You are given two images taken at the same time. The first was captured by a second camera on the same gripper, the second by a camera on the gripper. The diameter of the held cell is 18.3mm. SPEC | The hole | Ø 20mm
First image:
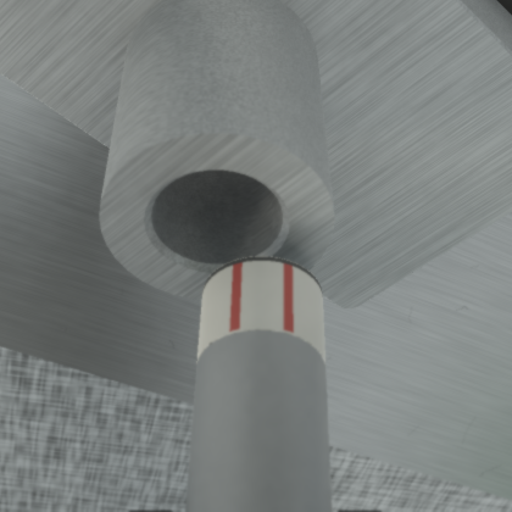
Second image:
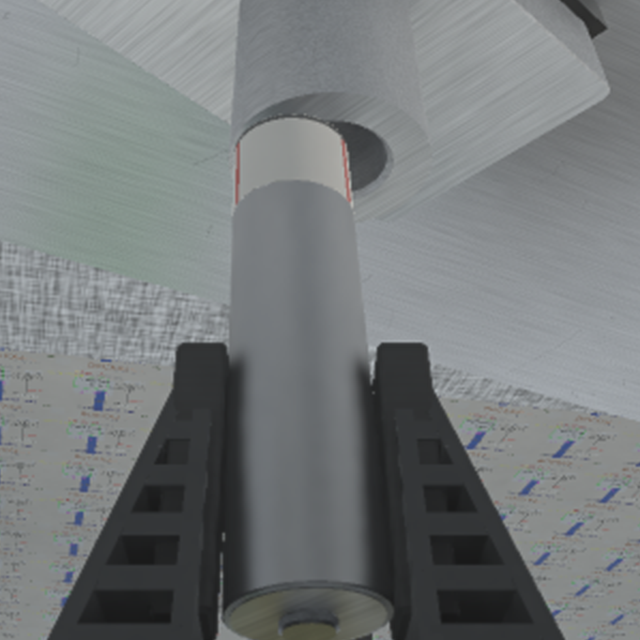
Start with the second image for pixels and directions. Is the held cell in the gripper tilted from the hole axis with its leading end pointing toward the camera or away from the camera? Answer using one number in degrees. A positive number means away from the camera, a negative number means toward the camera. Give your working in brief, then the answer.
Leading end at (290, 152)
50 mm back along its center line: (302, 470)
If it were straight, that would be at (290, 475)
The difference has a component of 4.6 px toward the camera
At about 3.7 px/mm, that's 4.6 / 3.7 = 1.2 mm
Its tail end leans asin(1.2 / 50) = 1° that way, so its leading end points away from the camera
=> 1

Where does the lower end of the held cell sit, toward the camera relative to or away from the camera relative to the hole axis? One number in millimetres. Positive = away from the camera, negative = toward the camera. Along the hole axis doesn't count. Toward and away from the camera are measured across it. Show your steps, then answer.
The second image: leading end at (290, 152), hole at (330, 163)
The first image: leading end at (262, 294), hole at (217, 223)
Let g be the gap along the axis, d the offset away from the second image's camera, and s the offset to the right in the second image
s ≈ -6.6 mm
In the second image it looks -2.1 mm out along the axis: 0.77 g + 0.64 d + 0.02 s = -2.1
In the first image it looks 10.5 mm out along the axis: 0.71 g - 0.71 d + 0.05 s = 10.5
Solving: g = 5.5 mm, d = -9.7 mm
=> -9.7

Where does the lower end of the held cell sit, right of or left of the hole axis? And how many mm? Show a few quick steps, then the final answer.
Leading end at (290, 152), hole at (330, 163)
Gap along the axis ≈ 5.6 mm
Pushed straight in, it lands at (290, 126)
Its miss has a component of 38.7 px left
Scale that way ≈ 5.86 px/mm
Offset = 38.7 / 5.86 = 6.6 mm
=> Left, 6.6 mm

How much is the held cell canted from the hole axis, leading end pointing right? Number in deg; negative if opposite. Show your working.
Leading end at (290, 152)
50 mm back along its center line: (302, 470)
If it were straight, that would be at (290, 475)
The difference has a component of 12.6 px right
At about 8.45 px/mm, that's 12.6 / 8.45 = 1.5 mm
Its tail end leans asin(1.5 / 50) = 2° that way, so its leading end points left
=> -2

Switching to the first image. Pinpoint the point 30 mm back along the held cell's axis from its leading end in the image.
(259, 476)

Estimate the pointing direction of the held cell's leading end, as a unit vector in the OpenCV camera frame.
[0.03, -0.66, 0.75]

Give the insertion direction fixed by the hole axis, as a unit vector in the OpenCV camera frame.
[0.00, -0.64, 0.76]

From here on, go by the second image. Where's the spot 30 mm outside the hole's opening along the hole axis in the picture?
(337, 321)

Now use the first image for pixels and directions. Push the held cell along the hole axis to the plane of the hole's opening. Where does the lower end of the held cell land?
(262, 266)
